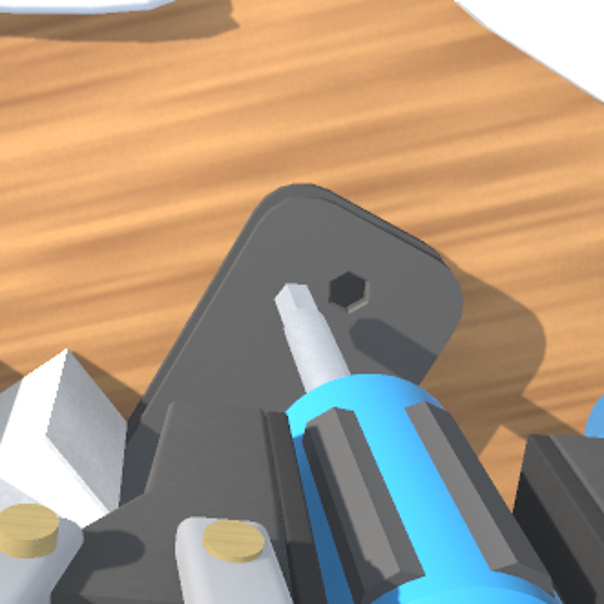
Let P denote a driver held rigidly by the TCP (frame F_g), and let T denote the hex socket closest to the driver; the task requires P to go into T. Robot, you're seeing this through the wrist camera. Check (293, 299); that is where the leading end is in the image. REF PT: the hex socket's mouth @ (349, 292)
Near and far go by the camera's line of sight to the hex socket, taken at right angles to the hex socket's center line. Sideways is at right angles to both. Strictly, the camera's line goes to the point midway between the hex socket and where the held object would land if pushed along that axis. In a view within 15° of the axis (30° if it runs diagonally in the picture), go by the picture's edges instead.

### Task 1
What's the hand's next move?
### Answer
Tilt the driver's rear end 2 deg left and 3 deg closer to the camera, pivoting on its leading end. Turn it 23 deg clockwise, as seen from its rear end. Shift the driver 0.86 cm right and 0.48 cm farther from the camera. Then slide it straight in.
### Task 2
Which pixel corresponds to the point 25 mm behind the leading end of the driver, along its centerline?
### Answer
(325, 376)
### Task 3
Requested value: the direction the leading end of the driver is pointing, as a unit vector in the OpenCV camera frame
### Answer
[-0.08, -0.28, 0.96]
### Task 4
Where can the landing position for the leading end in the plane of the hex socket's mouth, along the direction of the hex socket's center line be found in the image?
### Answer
(289, 284)
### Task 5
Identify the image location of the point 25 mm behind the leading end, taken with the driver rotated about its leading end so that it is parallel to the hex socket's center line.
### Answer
(314, 370)
